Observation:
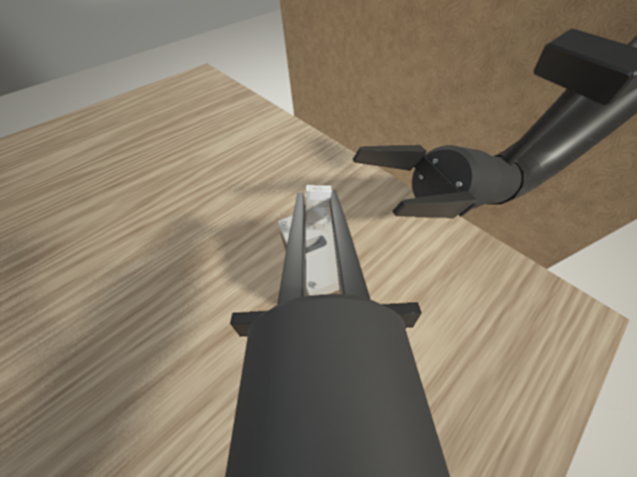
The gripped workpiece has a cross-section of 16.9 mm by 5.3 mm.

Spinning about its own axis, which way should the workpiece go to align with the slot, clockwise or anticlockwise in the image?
It should go anticlockwise.
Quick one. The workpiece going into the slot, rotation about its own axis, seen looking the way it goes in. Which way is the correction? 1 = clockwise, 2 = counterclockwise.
2
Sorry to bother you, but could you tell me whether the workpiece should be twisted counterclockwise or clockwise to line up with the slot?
Counterclockwise
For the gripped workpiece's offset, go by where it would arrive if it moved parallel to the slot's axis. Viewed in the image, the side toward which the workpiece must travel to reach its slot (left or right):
Left
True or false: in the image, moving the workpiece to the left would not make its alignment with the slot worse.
True
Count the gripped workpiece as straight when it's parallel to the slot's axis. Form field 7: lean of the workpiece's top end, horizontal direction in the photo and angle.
Right, 7°
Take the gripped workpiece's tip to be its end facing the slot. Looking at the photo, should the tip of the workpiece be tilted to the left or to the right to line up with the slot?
To the right.
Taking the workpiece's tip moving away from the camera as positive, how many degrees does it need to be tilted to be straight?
4°
